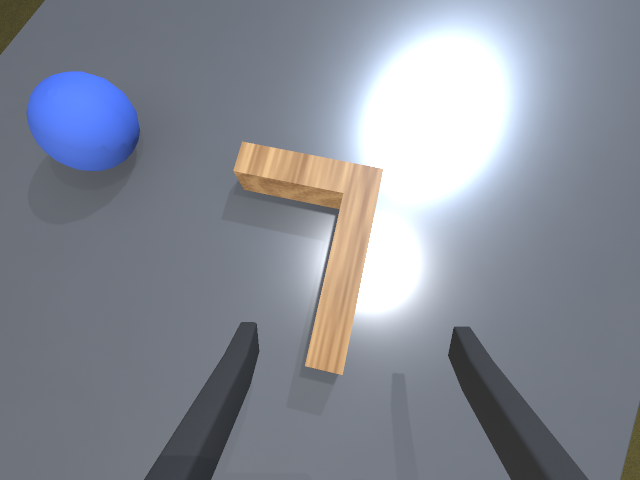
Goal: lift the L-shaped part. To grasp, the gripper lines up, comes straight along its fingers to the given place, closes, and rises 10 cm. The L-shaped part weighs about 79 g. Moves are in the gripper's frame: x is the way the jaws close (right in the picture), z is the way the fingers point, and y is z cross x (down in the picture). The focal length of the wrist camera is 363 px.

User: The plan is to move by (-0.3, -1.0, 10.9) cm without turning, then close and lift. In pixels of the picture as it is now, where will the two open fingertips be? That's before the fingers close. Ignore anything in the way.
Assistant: (283, 216) and (400, 218)

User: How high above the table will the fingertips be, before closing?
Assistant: 1.3 cm

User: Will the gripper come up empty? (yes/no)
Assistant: no
